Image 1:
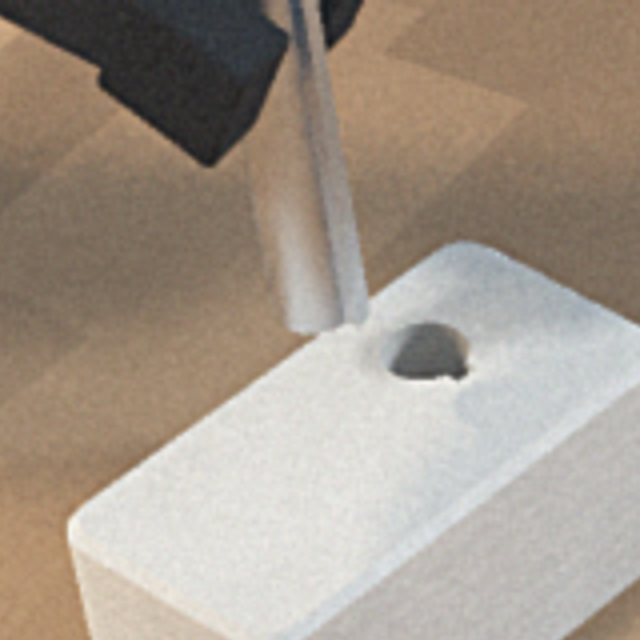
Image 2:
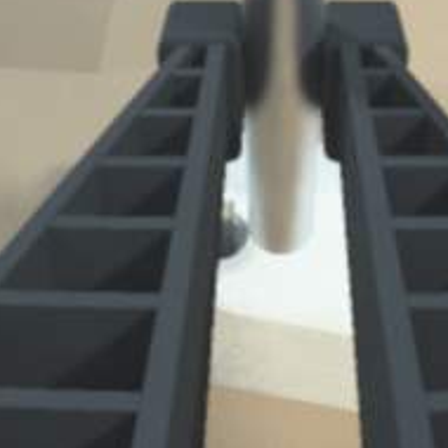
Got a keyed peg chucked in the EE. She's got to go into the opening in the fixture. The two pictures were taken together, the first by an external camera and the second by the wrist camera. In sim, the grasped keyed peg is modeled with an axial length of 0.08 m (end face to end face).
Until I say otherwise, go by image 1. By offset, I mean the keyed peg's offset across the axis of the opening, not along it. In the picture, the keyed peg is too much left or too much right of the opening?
Too much left

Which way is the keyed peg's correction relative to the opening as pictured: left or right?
Right

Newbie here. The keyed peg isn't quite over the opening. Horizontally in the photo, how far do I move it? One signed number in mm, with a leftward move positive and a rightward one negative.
-11.1 mm

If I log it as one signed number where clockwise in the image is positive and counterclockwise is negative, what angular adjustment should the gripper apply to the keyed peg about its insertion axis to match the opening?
12°

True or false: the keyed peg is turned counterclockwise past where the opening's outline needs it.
True

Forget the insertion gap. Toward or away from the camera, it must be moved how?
Away from the camera

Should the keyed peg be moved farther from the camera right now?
Yes
